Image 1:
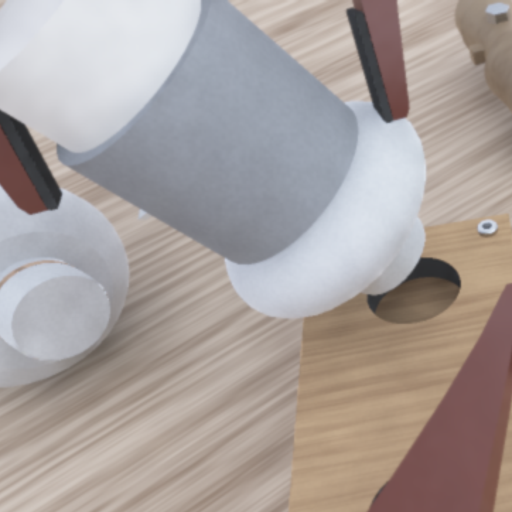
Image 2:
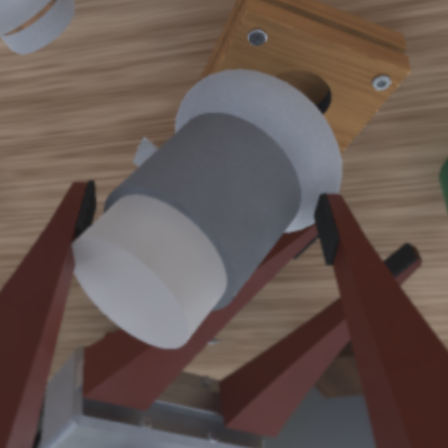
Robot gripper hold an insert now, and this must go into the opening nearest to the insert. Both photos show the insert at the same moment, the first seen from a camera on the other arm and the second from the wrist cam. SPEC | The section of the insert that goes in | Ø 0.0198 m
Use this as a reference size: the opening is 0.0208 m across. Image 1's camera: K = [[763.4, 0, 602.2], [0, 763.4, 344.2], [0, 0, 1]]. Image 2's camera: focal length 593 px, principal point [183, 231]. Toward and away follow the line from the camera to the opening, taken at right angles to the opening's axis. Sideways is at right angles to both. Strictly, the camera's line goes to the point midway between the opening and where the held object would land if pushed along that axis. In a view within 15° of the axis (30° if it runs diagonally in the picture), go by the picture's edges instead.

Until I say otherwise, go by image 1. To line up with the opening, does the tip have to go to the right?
yes
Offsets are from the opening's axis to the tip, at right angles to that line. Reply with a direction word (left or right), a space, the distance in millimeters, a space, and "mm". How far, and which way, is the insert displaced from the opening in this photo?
left 2.4 mm
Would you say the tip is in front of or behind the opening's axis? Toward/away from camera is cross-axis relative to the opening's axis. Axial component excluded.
behind
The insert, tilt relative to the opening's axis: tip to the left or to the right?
right
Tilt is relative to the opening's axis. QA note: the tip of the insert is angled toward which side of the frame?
Right
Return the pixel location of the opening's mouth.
[414, 289]
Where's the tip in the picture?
[390, 255]
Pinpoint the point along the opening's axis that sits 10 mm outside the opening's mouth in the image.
[403, 255]
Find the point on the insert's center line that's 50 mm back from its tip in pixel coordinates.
[171, 98]
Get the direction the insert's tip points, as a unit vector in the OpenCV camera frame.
[0.50, 0.42, 0.76]
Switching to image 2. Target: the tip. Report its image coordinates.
[287, 119]
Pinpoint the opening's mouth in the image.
[294, 99]
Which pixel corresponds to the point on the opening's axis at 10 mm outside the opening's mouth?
[294, 124]
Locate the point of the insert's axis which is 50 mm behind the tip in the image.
[183, 232]
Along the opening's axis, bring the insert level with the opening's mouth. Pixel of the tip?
[287, 94]
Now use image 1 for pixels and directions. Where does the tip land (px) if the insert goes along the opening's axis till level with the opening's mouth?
[402, 288]
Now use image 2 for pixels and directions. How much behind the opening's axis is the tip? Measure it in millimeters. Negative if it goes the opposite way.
-2.0
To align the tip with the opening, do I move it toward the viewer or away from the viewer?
away
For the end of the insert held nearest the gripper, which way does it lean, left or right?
left
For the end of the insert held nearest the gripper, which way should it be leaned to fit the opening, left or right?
right
